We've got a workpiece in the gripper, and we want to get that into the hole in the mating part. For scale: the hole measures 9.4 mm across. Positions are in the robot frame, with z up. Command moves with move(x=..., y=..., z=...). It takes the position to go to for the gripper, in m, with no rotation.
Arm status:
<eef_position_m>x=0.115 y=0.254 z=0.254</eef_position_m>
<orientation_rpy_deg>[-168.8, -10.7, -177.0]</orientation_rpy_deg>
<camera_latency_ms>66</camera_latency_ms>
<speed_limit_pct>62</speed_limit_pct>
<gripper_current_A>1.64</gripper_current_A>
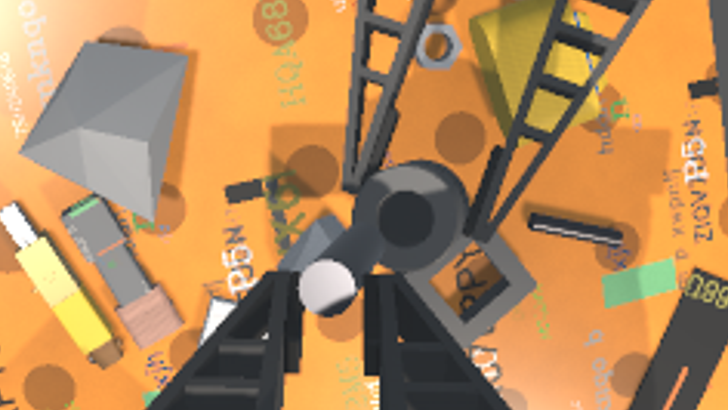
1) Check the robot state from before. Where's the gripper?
x=0.115 y=0.254 z=0.254
